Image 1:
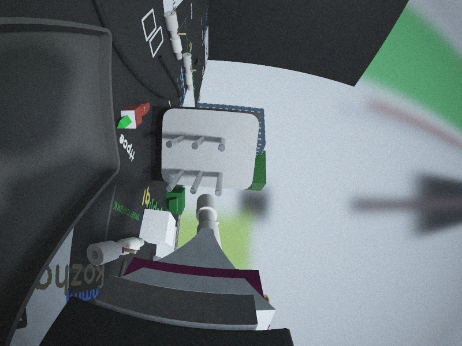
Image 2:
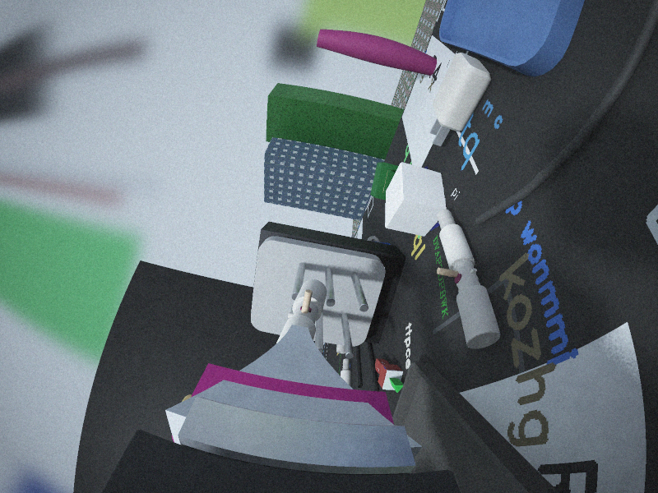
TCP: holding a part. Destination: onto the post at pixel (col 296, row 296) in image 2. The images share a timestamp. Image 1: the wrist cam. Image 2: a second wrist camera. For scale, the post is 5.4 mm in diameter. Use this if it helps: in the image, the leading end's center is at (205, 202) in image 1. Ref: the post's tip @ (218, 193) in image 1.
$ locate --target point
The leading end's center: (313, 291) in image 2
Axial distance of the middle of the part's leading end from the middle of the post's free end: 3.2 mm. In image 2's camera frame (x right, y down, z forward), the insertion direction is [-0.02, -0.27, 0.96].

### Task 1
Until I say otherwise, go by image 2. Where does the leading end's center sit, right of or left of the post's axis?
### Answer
Right
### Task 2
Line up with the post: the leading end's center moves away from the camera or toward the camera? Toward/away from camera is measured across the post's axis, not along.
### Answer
Away
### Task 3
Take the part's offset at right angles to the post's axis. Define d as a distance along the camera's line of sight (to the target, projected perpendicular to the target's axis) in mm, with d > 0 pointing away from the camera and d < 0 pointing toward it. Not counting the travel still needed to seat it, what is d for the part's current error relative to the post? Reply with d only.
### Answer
-6.4
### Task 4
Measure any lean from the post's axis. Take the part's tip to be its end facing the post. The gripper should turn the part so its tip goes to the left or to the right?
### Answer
So the tip goes to the left.
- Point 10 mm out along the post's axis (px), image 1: (217, 198)
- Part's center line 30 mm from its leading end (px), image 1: (207, 221)
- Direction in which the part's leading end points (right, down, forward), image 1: [-0.14, -0.28, 0.95]
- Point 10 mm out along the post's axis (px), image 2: (294, 304)
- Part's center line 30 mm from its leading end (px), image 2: (304, 317)
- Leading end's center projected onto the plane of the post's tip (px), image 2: (314, 288)
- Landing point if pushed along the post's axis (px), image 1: (206, 200)
